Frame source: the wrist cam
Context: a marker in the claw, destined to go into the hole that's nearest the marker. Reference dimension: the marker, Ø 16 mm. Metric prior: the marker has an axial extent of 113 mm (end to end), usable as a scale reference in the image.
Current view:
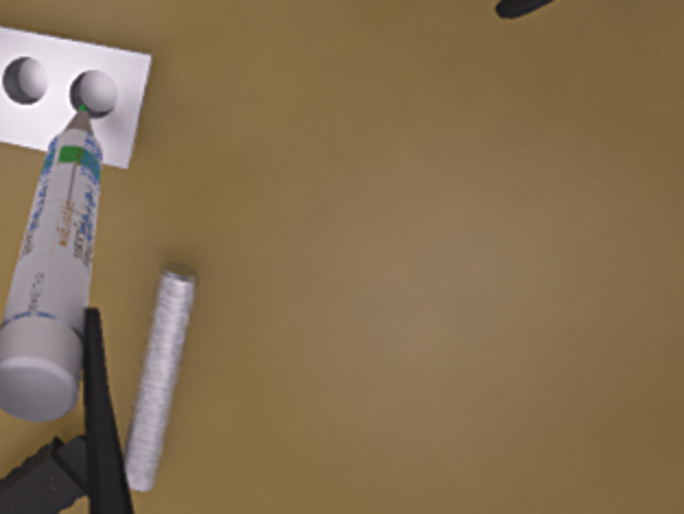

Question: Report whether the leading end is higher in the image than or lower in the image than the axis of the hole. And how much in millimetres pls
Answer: 3.1 mm lower

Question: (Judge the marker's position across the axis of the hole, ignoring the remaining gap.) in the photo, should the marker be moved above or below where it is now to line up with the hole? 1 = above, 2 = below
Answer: 1

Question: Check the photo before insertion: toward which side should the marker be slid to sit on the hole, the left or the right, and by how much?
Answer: The right, 1.8 mm

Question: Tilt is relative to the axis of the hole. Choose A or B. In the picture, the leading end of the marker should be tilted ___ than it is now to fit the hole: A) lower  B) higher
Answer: A

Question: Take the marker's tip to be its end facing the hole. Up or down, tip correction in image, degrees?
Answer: Down 19.2°
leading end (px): (83, 106)
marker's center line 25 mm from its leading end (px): (76, 143)
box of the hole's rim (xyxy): [68, 70, 117, 119]
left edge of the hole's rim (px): (68, 94)
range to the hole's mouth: 21.0 cm
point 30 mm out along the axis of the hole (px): (78, 103)

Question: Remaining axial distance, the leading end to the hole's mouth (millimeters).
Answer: Can't tell exactly when looking along the axis: about 3 to 25 mm. A side view would settle it.
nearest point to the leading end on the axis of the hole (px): (88, 97)
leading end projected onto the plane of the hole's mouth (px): (87, 103)
